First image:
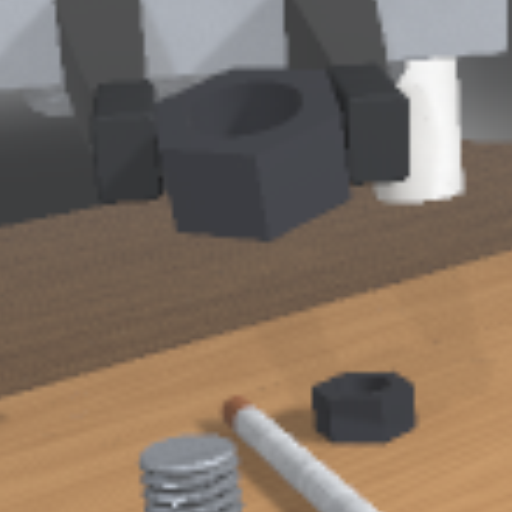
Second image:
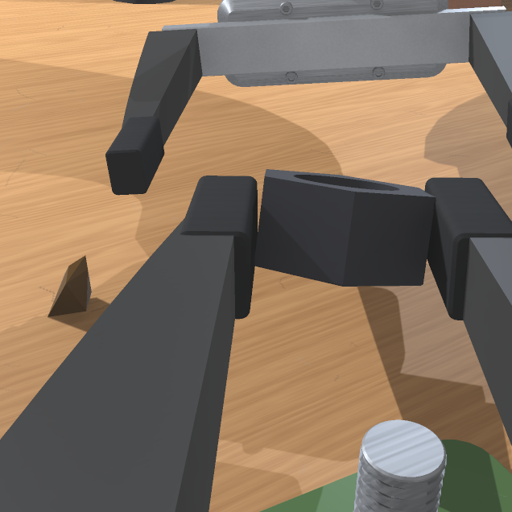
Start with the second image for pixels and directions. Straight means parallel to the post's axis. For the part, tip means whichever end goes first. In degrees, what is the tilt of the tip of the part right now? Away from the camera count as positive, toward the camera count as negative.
-20.4°
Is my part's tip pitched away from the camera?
No.
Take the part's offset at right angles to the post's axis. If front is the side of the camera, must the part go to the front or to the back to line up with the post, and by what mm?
To the back, 3.6 mm.
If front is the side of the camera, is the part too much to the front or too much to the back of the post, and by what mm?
Too much to the front, 3.6 mm.
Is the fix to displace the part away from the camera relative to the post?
Yes
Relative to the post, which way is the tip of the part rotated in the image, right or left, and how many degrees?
Left, 1.6 degrees
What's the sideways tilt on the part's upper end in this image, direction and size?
Right, 1.6°
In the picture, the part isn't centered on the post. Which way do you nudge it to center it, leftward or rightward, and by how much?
Rightward, 14.8 mm
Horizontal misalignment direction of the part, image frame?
left
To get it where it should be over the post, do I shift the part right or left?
right
